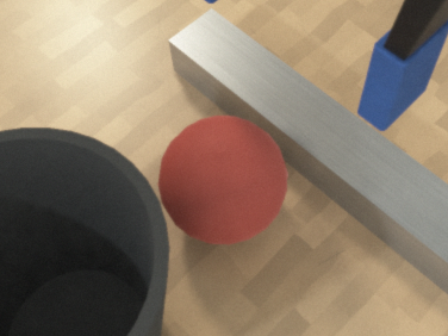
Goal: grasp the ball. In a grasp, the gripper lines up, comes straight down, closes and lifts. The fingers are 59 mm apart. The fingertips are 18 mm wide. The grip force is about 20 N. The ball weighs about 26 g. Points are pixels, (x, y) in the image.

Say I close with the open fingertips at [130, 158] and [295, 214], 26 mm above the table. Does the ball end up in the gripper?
Yes
